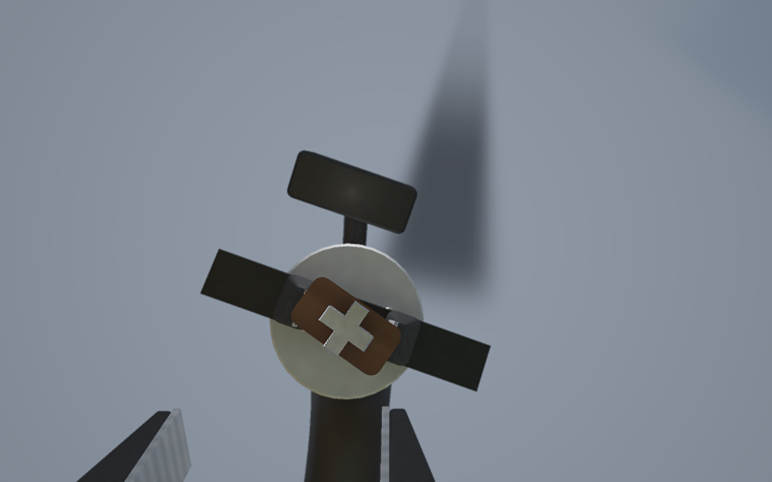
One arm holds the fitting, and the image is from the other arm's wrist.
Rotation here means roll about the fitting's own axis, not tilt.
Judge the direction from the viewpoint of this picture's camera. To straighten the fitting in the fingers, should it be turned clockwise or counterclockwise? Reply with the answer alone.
counterclockwise
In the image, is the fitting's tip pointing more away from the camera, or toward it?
toward
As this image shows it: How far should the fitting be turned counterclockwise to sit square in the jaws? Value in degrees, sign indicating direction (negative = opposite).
15
